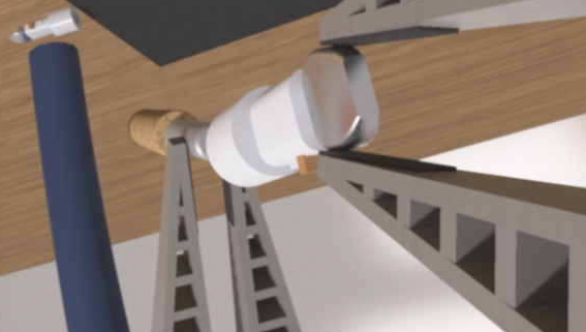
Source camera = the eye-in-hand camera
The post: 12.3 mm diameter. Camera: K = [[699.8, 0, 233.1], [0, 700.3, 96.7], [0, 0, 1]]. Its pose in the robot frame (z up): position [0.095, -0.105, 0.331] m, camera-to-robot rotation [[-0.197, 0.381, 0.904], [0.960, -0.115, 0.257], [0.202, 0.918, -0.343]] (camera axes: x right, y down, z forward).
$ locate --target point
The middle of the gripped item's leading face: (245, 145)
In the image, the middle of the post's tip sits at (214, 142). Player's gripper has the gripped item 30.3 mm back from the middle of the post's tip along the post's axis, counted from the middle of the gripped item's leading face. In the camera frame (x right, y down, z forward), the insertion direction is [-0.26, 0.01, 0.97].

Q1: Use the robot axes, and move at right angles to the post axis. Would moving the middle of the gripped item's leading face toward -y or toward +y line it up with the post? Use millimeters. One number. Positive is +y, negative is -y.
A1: -1.6
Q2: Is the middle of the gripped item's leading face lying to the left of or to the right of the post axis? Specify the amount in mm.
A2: Right, 1.5 mm
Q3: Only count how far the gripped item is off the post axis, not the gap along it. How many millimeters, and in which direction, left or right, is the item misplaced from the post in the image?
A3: 1.5 mm, right
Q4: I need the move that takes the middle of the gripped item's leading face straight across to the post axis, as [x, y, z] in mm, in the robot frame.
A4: [0.2, -1.6, 0.4]
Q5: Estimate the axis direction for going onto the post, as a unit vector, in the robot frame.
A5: [0.93, 0.00, -0.37]
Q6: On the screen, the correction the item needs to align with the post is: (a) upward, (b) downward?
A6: (b) downward
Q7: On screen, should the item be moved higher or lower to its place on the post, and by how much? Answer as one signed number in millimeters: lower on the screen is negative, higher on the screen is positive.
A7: -0.6 mm
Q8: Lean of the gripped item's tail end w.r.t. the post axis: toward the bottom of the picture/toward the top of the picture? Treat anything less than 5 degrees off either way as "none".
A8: Up
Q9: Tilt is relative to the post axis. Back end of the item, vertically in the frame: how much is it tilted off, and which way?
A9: 13°, up
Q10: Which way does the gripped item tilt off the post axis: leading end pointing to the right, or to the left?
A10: Left
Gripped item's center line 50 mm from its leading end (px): (323, 105)
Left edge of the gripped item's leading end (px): (205, 145)
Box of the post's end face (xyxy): [198, 126, 230, 158]
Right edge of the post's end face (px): (230, 142)
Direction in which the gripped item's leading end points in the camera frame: [-0.31, 0.23, 0.92]
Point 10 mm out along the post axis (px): (222, 144)
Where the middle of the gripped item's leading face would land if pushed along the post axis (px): (219, 140)
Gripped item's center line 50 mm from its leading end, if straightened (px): (311, 158)
